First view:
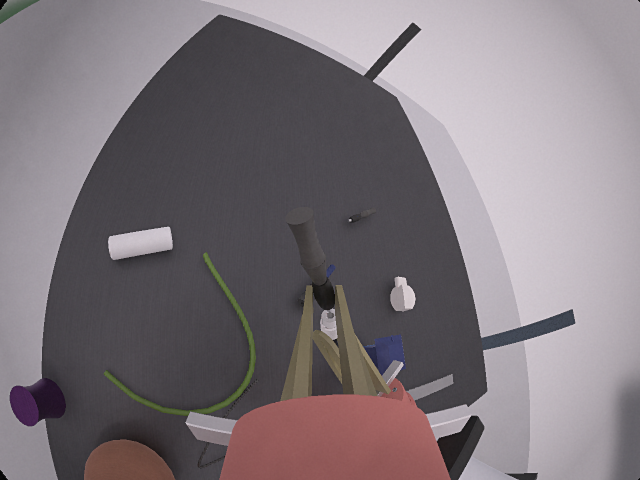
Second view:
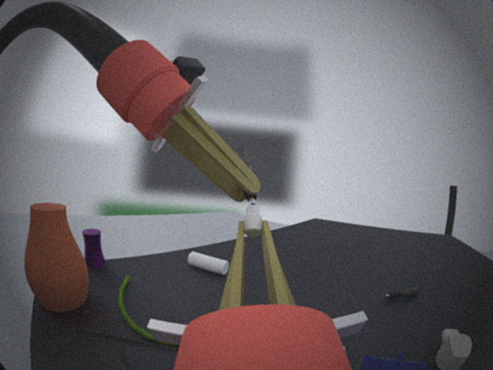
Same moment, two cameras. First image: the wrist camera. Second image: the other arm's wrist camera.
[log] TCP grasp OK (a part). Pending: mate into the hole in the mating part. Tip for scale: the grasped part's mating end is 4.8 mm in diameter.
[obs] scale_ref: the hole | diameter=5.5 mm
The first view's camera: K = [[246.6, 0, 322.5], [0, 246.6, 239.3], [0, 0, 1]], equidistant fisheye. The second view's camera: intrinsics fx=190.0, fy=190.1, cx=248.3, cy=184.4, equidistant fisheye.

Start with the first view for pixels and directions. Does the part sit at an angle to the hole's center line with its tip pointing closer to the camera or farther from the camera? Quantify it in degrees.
Farther, 4°
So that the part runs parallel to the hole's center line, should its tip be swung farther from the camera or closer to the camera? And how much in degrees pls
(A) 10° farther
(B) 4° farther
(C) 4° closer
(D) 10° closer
C
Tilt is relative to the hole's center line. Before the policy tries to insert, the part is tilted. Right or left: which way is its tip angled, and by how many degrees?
Right, 8 degrees
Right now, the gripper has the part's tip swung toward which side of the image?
Right
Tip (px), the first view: (329, 309)
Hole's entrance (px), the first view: (330, 315)
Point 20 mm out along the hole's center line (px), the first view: (329, 297)
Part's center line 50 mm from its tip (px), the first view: (313, 261)
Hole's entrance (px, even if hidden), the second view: (252, 208)
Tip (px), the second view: (253, 204)
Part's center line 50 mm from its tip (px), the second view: (244, 168)
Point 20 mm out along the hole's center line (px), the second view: (251, 191)
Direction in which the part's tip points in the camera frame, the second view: [0.16, 0.71, -0.69]
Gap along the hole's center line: 0.53 cm
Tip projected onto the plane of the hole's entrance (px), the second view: (253, 209)
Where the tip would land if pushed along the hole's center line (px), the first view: (329, 314)
